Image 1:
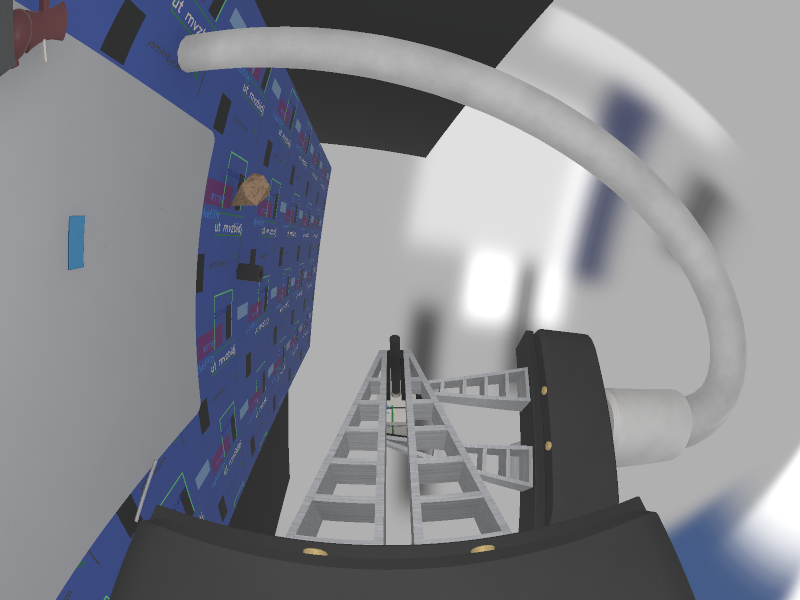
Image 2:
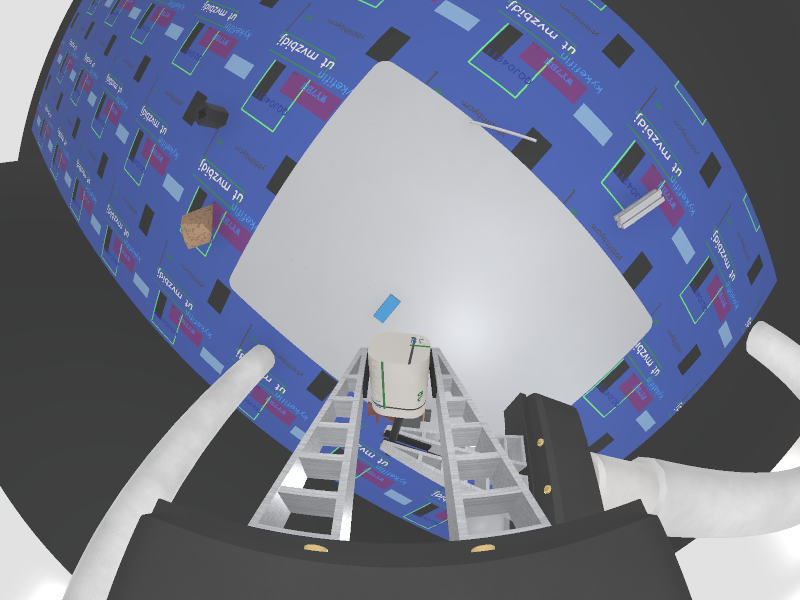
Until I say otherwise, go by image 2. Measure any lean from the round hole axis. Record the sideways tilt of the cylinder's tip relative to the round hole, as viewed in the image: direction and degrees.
Right, 10°

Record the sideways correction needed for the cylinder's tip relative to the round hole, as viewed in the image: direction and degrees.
Left, 10°

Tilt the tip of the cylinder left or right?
Left

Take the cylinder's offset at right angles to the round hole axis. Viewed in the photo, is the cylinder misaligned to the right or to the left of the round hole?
Right

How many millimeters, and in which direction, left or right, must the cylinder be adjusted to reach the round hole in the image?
2.8 mm, left

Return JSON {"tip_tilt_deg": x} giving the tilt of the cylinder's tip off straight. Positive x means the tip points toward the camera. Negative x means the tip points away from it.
{"tip_tilt_deg": 2}
